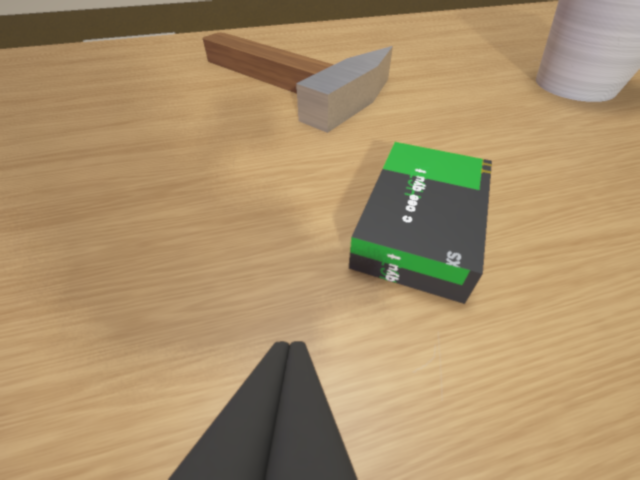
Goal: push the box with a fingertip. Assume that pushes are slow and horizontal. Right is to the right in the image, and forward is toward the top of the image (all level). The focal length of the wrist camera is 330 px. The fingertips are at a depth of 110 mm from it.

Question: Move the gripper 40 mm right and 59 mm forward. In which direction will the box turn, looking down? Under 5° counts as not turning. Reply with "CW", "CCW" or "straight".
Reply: CW

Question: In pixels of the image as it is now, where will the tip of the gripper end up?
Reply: (385, 225)

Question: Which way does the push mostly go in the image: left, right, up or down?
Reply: up
